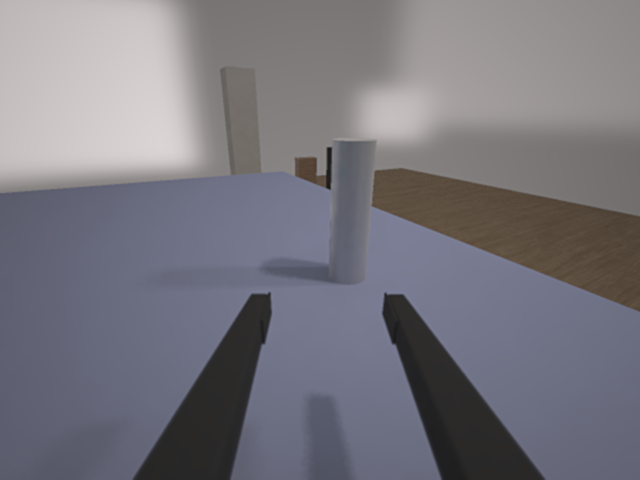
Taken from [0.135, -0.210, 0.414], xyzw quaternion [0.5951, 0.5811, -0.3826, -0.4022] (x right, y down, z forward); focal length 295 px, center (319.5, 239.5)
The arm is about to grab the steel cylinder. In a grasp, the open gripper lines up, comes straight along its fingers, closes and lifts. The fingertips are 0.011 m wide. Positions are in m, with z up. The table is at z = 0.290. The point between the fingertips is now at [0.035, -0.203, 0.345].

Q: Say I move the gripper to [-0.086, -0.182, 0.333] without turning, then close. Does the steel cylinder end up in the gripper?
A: Yes.
